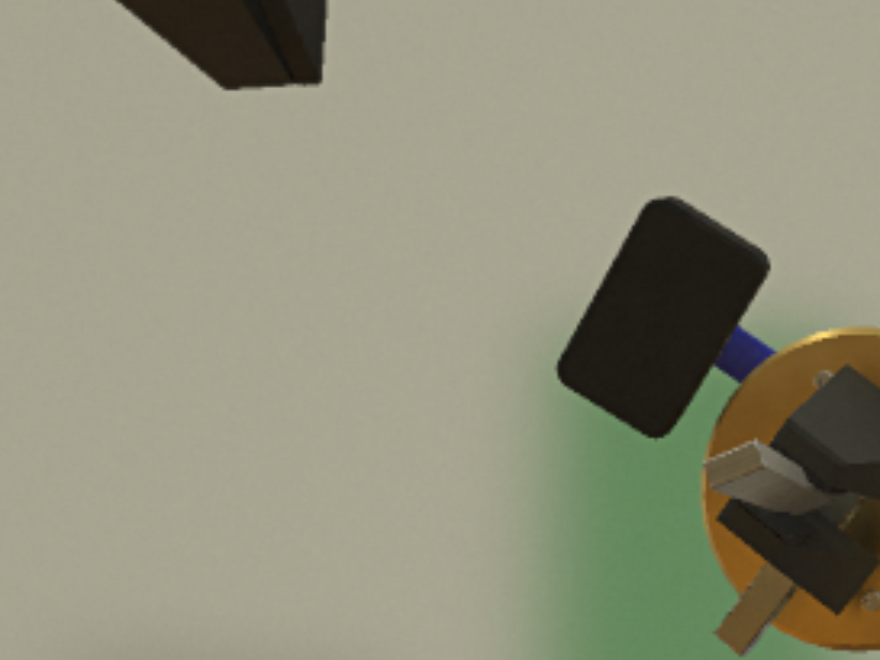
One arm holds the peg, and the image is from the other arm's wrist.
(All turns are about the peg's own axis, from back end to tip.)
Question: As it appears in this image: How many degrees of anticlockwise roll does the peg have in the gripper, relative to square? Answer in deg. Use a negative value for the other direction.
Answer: -30
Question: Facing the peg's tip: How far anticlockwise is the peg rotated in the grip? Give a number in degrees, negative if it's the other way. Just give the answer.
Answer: -30
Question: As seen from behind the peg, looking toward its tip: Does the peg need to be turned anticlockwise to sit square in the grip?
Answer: No
